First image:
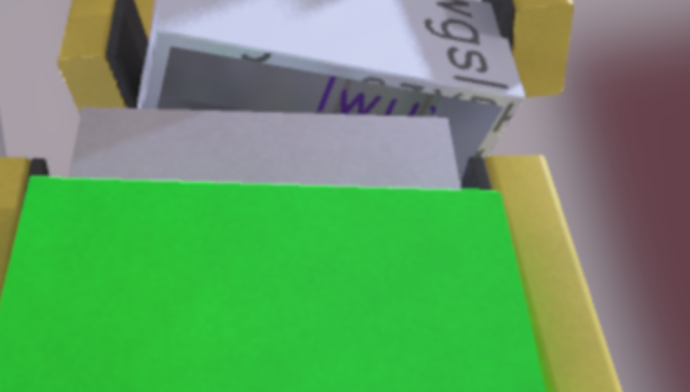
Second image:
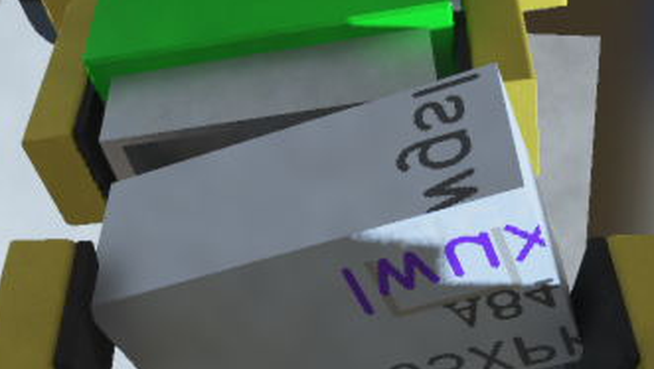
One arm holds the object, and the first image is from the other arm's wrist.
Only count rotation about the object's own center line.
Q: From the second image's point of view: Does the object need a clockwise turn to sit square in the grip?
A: yes

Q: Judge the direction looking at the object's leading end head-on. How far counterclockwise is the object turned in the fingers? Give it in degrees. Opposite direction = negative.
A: -23

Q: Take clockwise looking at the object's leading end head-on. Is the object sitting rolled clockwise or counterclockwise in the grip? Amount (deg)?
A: clockwise, 23°
